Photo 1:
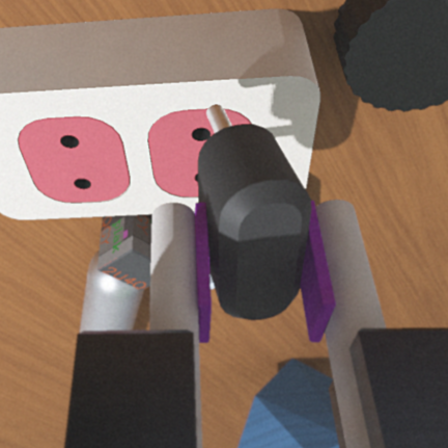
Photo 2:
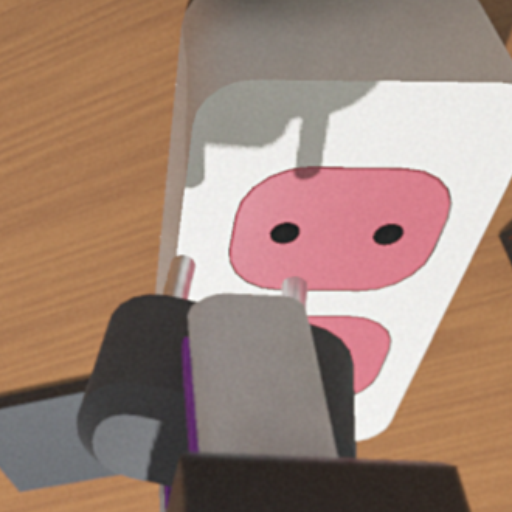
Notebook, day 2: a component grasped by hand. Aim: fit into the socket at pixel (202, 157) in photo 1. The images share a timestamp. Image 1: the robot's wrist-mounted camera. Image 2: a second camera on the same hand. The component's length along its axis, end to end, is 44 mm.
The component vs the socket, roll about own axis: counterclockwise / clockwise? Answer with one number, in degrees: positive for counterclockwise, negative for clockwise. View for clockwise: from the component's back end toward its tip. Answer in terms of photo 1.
-3

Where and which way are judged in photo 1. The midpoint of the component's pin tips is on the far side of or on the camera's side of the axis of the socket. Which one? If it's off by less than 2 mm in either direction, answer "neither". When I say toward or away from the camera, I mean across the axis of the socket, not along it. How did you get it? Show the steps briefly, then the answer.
Photo 1: tip at (214, 143), socket at (202, 157)
Photo 2: tip at (238, 274), socket at (336, 233)
Let g be the gap along the axis, d the offset away from photo 1's camera, and s the offset to the right in photo 1
s ≈ 3.6 mm
In photo 1 it looks -3.2 mm out along the axis: 0.74 g + 0.68 d - 0.01 s = -3.2
In photo 2 it looks -17.0 mm across the axis (right is positive): 0.93 d + 0.38 s = -17.0
Solving: g = 13.9 mm, d = -19.8 mm
Final answer: camera's side

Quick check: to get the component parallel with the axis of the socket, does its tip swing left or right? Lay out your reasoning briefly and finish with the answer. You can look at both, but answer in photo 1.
Tip at (214, 143)
30 mm back along its center line: (247, 219)
If it were straight, that would be at (221, 242)
The difference has a component of 26.0 px right
At about 4.67 px/mm, that's 26.0 / 4.67 = 5.6 mm
Its back end leans asin(5.6 / 30) = 11° that way, so its tip points left
Final answer: right

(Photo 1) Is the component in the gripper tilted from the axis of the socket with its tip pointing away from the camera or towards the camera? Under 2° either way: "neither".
away
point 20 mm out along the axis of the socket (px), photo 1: (204, 210)
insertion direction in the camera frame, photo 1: [0.01, -0.76, 0.65]
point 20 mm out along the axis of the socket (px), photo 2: (358, 315)
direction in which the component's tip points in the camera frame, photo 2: [0.22, -0.61, 0.76]
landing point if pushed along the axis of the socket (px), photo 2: (230, 218)
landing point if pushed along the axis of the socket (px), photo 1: (212, 106)
